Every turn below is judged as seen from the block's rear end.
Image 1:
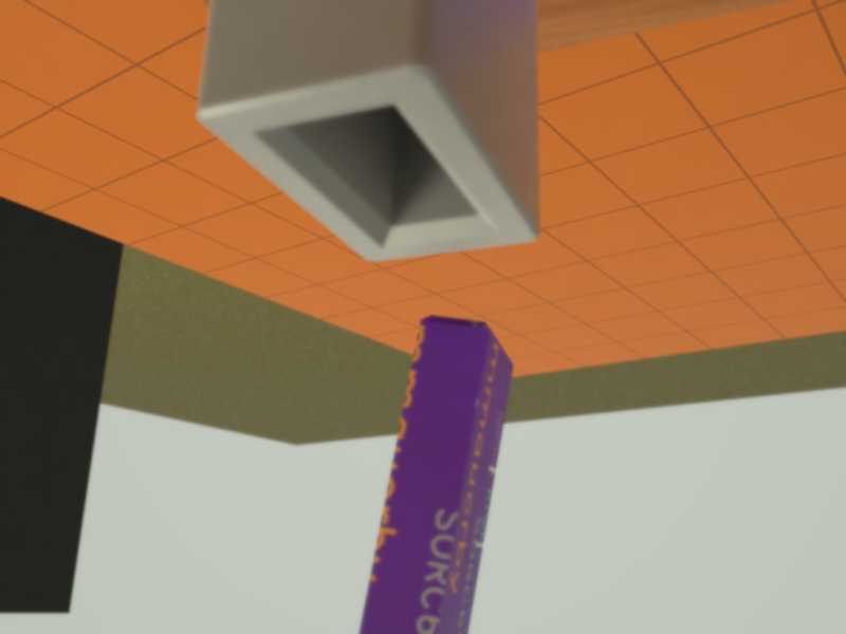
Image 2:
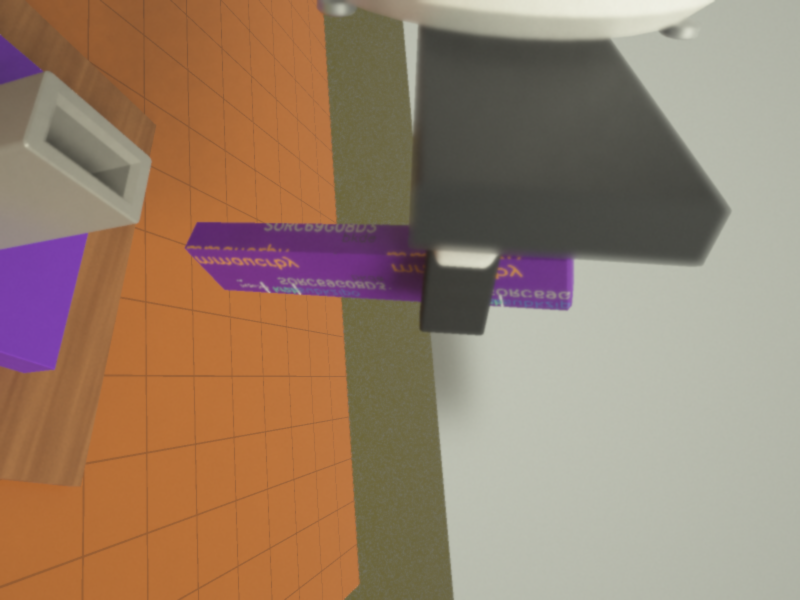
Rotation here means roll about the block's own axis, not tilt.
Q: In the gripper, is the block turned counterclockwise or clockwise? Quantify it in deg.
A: counterclockwise, 16.1 deg
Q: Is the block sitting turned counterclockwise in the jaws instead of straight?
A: yes
